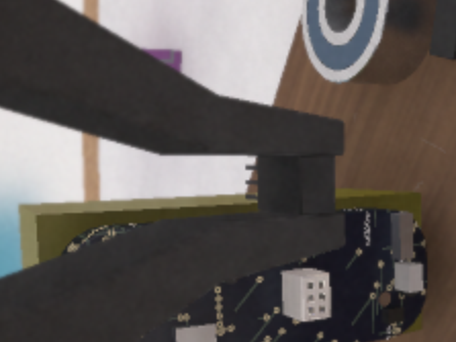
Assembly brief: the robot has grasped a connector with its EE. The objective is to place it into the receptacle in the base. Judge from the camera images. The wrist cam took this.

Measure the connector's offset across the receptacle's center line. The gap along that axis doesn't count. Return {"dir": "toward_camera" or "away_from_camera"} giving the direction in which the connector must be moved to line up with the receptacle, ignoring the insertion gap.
{"dir": "away_from_camera"}
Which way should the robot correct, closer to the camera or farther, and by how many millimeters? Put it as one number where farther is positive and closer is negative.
+23 mm
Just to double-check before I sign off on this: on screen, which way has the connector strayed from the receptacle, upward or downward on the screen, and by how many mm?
Upward, 19 mm
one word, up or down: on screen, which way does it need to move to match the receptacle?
down
